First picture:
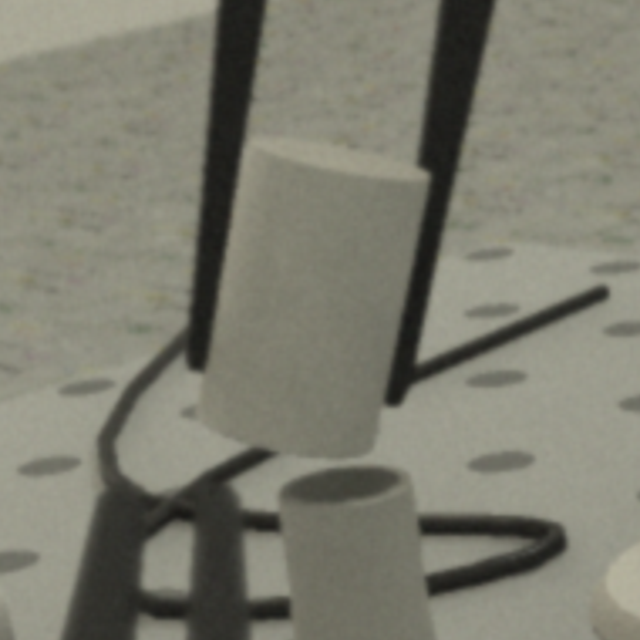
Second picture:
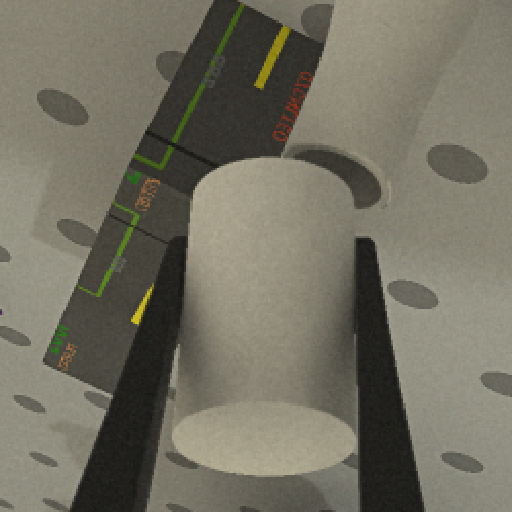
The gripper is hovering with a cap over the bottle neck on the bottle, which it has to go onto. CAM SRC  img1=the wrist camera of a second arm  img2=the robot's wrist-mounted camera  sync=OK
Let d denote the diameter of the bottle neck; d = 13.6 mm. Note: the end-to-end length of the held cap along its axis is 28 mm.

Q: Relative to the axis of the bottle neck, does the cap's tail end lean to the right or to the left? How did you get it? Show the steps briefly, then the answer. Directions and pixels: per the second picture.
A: Leading end at (273, 202)
20 mm back along its center line: (267, 366)
If it were straight, that would be at (206, 358)
The difference has a component of 59.3 px to the right
At about 9.8 px/mm, that's 59.3 / 9.8 = 6.1 mm
Its tail end leans asin(6.1 / 20) = 18° that way, so its leading end points to the left
Answer: right
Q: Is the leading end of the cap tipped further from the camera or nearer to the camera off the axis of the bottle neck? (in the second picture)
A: further
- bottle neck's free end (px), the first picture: (344, 484)
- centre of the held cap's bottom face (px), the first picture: (284, 432)
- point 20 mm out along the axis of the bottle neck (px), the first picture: (320, 289)
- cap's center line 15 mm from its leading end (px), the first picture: (313, 286)
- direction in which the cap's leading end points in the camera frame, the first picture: [-0.19, 0.97, 0.16]
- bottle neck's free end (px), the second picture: (334, 179)
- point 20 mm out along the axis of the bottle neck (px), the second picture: (274, 330)
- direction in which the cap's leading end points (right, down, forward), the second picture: [0.00, -0.80, 0.60]
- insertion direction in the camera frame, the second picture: [0.32, -0.77, 0.55]
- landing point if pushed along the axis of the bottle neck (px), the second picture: (291, 161)
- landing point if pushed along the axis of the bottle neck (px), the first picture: (291, 488)
